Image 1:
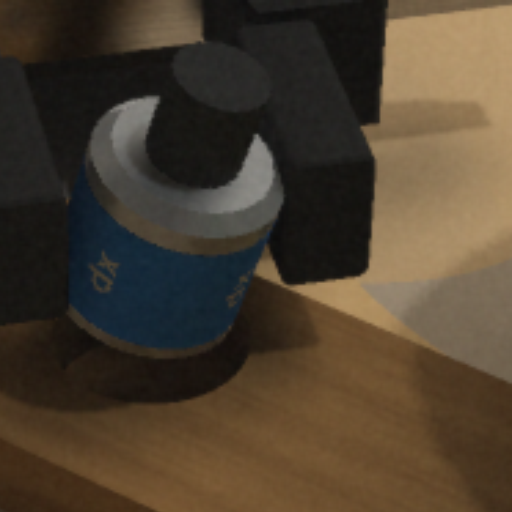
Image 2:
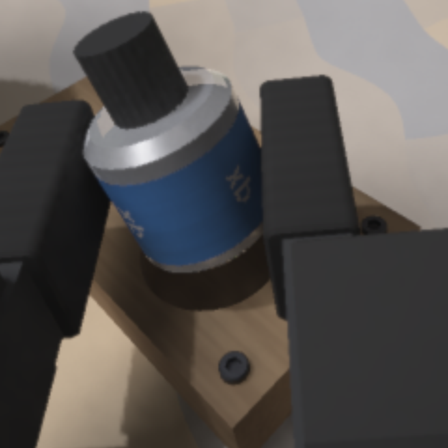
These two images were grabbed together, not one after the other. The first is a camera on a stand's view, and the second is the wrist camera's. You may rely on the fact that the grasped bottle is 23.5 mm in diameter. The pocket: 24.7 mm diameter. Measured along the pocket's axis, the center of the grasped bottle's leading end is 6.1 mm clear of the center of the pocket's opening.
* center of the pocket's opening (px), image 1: [151, 337]
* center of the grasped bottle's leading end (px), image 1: [138, 299]
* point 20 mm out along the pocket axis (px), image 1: [152, 208]
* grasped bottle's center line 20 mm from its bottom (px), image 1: [183, 180]
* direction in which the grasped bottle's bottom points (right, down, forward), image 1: [-0.28, 0.61, 0.74]
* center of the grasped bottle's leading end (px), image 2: [215, 222]
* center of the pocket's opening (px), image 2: [212, 245]
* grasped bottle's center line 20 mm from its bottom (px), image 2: [163, 126]
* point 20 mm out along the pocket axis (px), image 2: [190, 160]
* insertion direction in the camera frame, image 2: [0.11, 0.80, 0.59]
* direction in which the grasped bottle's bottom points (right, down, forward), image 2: [0.35, 0.82, 0.46]
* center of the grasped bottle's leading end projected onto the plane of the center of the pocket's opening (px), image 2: [220, 246]
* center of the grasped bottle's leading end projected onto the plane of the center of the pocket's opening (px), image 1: [138, 336]
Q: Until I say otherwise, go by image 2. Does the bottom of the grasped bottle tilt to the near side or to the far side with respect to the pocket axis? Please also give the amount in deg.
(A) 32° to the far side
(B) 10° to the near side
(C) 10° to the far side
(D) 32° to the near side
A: B
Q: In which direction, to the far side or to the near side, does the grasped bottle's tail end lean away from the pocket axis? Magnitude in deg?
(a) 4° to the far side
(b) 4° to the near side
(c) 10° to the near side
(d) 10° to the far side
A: d
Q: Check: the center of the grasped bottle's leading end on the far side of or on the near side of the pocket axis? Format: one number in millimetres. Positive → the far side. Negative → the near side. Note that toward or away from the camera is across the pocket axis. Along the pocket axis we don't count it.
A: -1
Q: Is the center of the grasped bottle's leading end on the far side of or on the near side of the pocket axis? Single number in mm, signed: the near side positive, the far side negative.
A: 1
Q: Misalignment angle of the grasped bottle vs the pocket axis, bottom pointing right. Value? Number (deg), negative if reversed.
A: 12
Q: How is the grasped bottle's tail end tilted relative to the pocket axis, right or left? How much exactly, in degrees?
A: left, 12°
